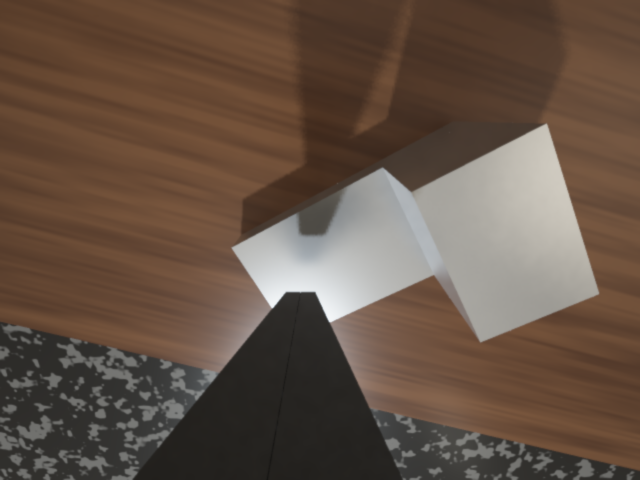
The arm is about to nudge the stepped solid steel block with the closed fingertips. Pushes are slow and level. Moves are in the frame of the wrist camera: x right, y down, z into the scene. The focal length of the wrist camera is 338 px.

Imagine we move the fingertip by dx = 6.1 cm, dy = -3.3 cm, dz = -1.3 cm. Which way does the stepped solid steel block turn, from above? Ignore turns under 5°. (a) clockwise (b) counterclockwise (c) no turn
c

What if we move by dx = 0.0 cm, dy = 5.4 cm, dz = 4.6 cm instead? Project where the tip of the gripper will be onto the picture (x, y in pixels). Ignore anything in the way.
[306, 389]

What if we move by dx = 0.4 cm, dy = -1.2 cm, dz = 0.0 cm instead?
[312, 267]

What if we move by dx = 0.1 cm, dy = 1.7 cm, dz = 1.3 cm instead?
[304, 335]
